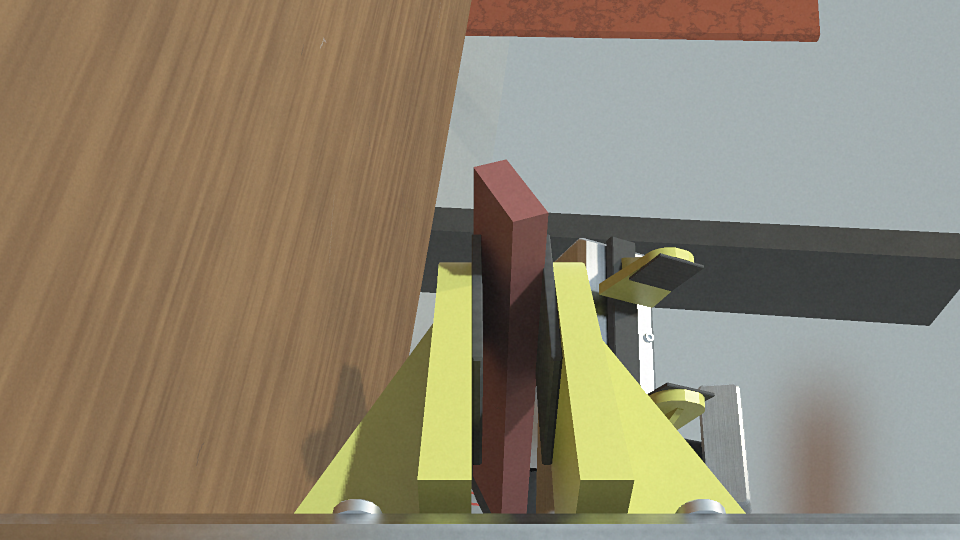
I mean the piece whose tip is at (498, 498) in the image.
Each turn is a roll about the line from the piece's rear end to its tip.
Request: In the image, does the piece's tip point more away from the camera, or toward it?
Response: away
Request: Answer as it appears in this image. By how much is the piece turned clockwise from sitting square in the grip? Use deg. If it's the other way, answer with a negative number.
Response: -22.4
